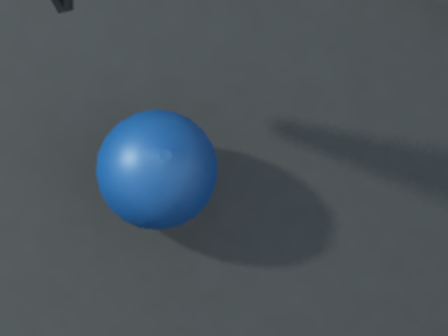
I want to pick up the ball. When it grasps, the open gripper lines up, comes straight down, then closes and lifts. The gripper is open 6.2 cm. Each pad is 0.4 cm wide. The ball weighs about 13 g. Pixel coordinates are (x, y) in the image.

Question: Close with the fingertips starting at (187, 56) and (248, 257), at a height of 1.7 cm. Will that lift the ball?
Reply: No
